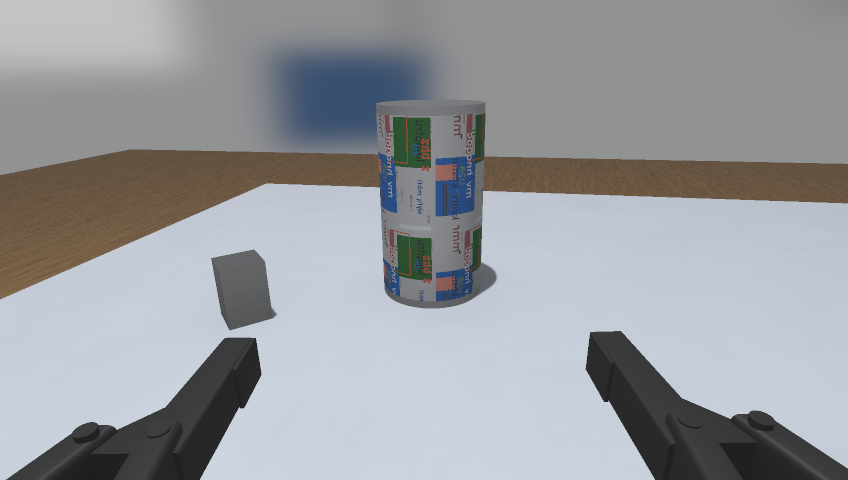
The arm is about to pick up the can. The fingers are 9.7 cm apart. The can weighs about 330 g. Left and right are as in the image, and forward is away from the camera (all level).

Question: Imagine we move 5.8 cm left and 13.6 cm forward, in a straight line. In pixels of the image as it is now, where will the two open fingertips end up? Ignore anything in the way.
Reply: (237, 220) and (407, 218)

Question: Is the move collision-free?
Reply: Yes.

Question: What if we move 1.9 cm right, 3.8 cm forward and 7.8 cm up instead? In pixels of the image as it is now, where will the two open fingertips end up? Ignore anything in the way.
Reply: (327, 75) and (634, 71)

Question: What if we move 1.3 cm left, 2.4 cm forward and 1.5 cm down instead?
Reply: (249, 354) and (523, 349)

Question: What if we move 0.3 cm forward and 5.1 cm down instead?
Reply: (282, 479) and (568, 473)

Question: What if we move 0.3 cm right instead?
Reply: (268, 356) and (597, 350)

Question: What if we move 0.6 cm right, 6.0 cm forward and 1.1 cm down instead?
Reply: (322, 298) and (551, 294)

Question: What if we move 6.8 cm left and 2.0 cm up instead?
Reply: (6, 297) and (351, 291)

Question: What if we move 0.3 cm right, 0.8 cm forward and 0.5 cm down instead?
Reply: (279, 355) and (586, 349)
